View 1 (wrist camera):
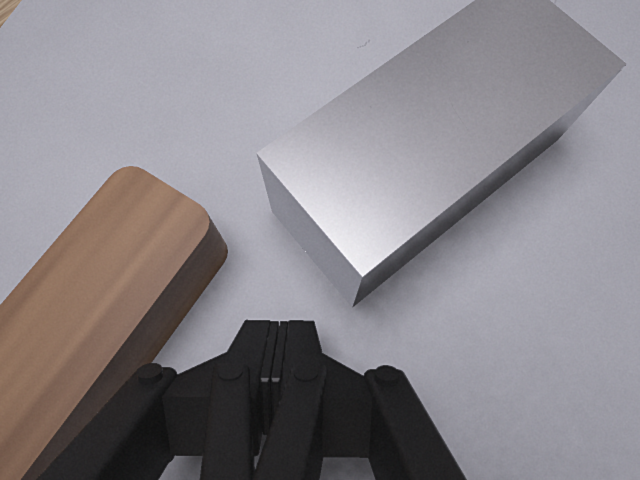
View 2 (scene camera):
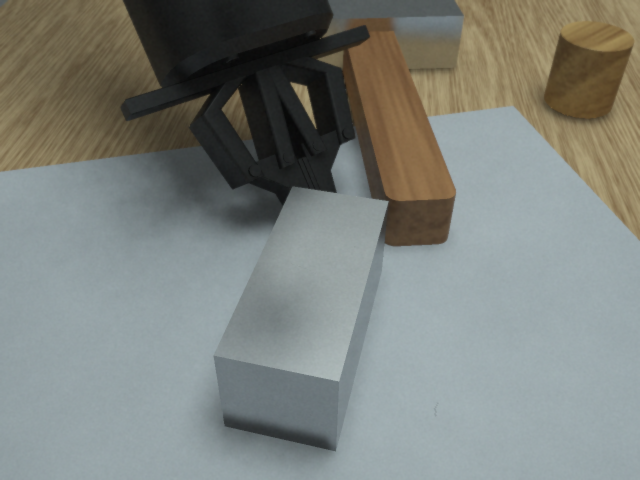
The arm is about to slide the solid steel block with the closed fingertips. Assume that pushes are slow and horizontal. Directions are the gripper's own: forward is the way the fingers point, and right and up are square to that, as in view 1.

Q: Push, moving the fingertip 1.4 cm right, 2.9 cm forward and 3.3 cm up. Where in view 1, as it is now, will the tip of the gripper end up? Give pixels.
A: (339, 177)

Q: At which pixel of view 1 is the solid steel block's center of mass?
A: (431, 145)

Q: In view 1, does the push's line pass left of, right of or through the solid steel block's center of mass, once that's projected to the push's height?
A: Left of it

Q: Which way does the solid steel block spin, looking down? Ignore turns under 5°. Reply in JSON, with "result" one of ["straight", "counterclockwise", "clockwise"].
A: {"result": "clockwise"}
